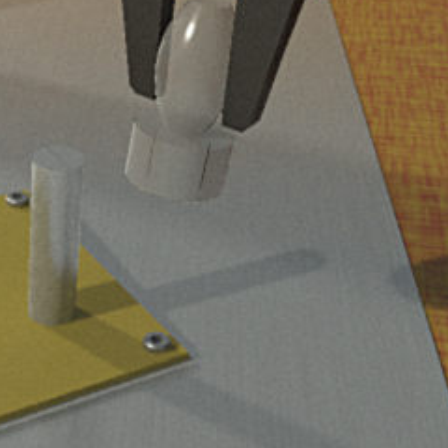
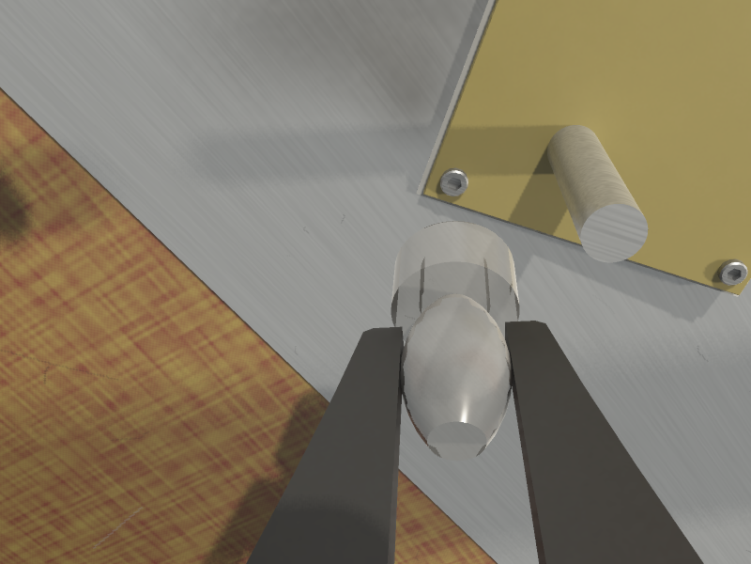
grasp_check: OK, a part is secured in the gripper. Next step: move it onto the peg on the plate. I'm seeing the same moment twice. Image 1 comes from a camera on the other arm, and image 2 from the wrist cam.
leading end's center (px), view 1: (174, 180)
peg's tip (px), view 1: (58, 158)
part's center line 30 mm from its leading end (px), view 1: (203, 40)
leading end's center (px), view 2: (454, 269)
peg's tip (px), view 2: (614, 233)
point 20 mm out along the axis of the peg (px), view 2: (643, 294)
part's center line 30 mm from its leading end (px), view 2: (456, 397)
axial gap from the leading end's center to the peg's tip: 4 mm
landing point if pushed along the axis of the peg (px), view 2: (453, 259)
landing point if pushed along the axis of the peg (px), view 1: (172, 196)

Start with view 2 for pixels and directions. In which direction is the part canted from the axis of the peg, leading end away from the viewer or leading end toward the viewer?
toward

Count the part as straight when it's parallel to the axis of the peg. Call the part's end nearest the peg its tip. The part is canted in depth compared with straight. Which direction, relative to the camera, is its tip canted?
Toward the camera

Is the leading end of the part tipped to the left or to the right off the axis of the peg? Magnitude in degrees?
right, 3 deg

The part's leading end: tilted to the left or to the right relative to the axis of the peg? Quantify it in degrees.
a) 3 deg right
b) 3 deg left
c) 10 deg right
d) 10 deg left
a

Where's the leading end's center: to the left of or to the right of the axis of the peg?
left

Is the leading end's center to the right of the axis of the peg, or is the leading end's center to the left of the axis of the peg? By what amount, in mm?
left, 28 mm

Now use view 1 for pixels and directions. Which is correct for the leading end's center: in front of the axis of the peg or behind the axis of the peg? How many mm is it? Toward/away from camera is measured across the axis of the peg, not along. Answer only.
in front, 13 mm

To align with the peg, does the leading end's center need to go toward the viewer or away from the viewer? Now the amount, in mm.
away, 13 mm

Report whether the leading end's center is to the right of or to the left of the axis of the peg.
right

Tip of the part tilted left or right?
Left
